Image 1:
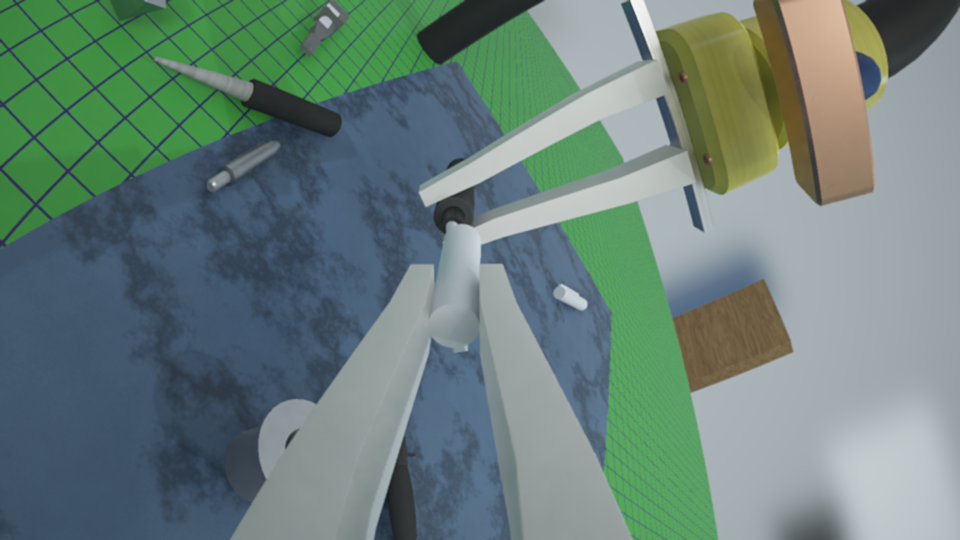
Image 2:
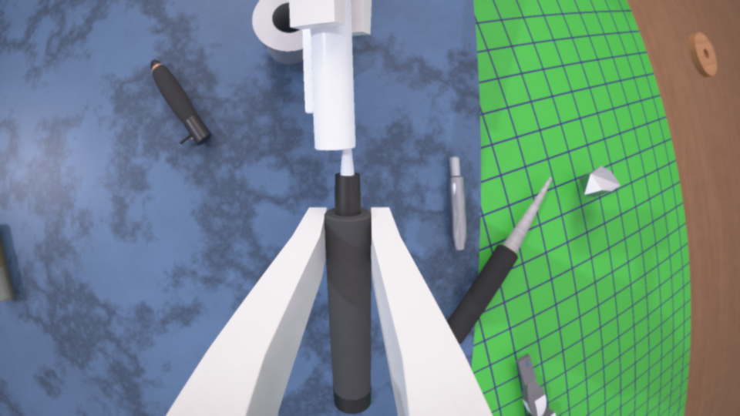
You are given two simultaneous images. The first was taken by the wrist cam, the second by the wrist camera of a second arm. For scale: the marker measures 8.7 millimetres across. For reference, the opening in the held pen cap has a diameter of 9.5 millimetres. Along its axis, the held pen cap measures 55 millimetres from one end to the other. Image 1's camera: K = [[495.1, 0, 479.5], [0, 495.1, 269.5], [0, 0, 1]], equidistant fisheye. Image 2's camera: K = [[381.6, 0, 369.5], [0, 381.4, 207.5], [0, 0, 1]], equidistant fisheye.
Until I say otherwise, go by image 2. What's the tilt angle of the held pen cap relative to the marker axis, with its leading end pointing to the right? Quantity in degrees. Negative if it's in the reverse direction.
2
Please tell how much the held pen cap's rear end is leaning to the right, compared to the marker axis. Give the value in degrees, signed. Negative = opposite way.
-2
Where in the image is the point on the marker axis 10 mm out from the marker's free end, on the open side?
(346, 115)
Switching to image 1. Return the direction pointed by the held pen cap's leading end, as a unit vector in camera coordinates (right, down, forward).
[0.00, -0.42, 0.91]
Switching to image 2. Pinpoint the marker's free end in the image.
(347, 148)
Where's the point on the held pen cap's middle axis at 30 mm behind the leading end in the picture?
(331, 49)
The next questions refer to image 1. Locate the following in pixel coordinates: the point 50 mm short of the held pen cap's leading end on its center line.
(454, 316)
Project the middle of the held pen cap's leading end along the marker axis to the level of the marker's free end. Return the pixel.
(462, 240)
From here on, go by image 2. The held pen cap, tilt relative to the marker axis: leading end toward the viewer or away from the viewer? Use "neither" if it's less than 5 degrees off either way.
neither
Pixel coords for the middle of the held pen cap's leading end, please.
(335, 148)
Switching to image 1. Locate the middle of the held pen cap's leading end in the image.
(462, 241)
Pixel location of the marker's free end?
(450, 234)
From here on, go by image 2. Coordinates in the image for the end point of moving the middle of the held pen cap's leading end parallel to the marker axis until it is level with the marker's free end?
(335, 149)
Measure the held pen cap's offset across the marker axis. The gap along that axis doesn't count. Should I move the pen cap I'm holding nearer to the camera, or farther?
I should move it farther.
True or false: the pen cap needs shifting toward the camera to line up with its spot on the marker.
False
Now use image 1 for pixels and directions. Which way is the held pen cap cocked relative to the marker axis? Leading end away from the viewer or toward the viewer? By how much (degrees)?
Toward, 2 degrees
